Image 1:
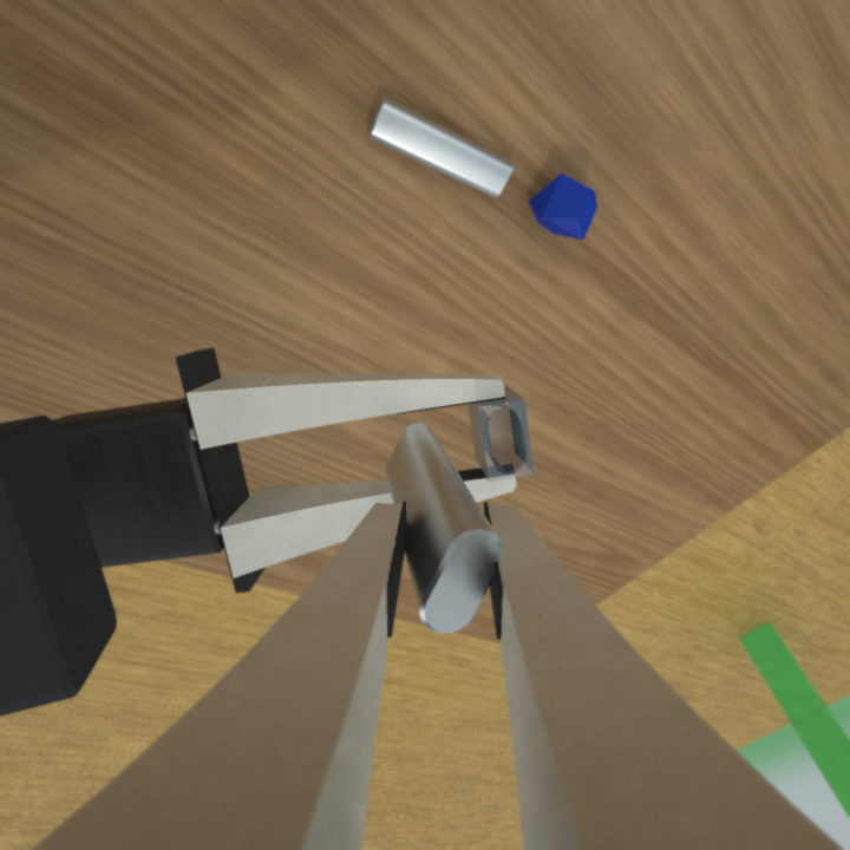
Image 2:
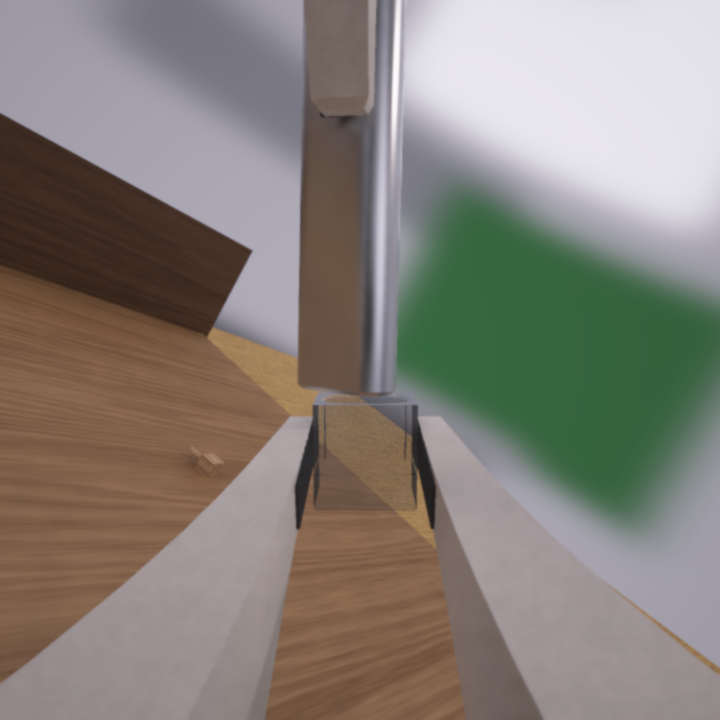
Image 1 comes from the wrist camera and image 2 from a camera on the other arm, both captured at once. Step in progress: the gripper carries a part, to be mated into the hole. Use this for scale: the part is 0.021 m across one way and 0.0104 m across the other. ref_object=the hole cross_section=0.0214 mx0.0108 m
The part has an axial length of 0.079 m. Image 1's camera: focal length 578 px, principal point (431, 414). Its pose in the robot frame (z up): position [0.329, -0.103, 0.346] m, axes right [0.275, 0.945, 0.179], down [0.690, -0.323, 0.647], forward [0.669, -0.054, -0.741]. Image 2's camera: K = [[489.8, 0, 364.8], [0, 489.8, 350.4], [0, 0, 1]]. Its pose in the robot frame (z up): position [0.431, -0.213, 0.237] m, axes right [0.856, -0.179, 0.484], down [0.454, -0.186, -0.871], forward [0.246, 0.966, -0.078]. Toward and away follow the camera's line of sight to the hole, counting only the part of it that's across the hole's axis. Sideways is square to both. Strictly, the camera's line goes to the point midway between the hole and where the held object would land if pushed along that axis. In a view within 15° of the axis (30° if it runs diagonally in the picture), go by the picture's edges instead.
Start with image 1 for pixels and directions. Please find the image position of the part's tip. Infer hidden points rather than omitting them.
(409, 453)

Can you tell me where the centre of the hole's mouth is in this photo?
(506, 441)

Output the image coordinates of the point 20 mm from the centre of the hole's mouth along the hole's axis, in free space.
(521, 458)

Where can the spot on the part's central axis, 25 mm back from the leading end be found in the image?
(420, 481)

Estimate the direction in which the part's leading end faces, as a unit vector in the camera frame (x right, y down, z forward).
[-0.15, -0.22, 0.96]

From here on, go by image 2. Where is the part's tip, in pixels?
(344, 390)

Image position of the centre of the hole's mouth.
(365, 398)

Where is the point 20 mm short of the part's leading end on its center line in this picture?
(347, 285)

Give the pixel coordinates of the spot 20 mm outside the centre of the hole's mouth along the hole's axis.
(365, 321)

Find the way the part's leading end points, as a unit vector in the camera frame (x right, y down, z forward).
[-0.02, 1.00, 0.06]

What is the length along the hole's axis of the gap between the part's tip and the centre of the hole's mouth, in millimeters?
8.6

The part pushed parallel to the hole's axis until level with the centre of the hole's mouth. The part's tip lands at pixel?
(345, 433)

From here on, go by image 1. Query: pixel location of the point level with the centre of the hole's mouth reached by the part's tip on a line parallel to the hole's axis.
(408, 446)

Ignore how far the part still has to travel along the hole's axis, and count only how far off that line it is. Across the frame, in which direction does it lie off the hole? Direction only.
left

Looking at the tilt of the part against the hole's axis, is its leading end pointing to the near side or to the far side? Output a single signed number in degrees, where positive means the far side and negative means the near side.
-2

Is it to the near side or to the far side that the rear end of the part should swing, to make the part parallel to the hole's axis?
near side

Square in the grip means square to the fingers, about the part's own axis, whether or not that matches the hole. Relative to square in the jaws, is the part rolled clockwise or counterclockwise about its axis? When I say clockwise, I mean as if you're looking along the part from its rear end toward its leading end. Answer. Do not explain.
clockwise

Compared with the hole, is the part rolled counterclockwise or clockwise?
clockwise

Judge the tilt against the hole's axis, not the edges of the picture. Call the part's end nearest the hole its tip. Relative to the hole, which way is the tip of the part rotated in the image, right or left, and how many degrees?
Left, 3 degrees

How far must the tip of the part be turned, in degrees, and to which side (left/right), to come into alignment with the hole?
3 degrees, right

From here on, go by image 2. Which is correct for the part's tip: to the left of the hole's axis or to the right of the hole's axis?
left
